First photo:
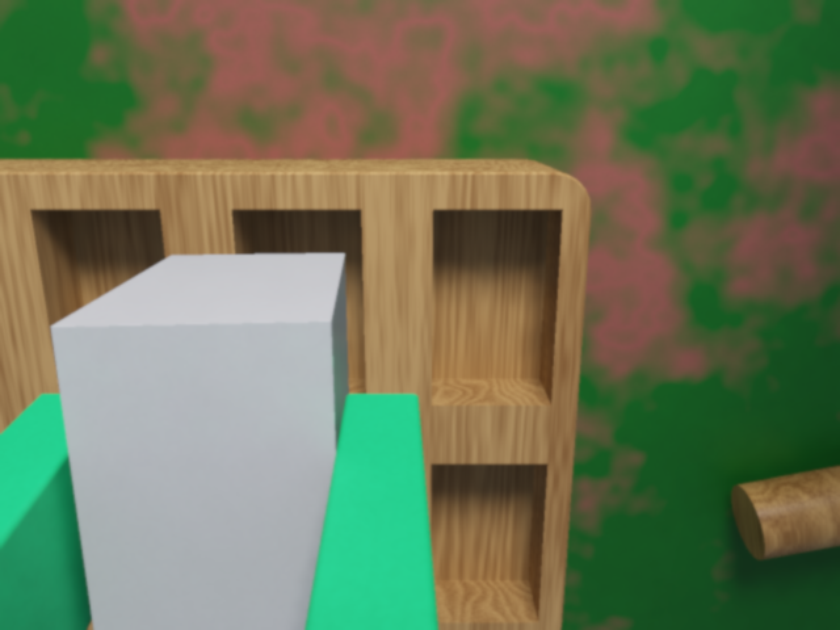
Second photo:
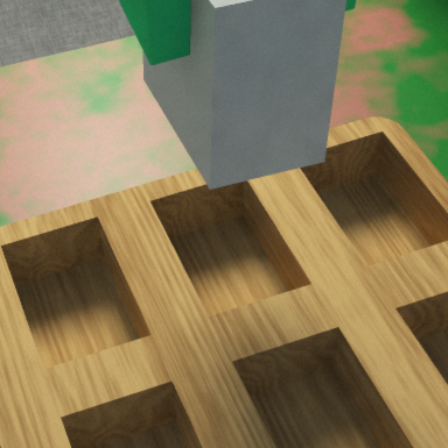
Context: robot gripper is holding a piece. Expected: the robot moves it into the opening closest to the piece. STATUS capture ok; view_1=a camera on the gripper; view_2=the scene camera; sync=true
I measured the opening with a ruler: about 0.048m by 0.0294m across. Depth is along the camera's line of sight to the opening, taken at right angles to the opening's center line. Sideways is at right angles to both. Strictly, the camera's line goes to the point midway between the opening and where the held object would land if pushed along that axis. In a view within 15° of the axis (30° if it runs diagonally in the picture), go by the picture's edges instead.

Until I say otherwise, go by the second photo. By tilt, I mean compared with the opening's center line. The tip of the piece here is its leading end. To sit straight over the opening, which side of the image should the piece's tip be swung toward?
Right

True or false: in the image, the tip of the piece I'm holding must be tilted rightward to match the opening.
True

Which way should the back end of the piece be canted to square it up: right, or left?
It should be canted left.

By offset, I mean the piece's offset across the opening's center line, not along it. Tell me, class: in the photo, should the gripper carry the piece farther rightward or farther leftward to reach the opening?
It should carry it farther leftward.

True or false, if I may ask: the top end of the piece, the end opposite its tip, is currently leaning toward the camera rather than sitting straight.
False

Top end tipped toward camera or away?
away

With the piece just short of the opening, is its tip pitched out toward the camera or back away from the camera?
Out toward the camera

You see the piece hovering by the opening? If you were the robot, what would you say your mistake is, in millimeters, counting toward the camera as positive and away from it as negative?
+0.9 mm

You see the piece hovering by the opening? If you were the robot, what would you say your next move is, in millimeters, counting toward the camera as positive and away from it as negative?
-0.9 mm
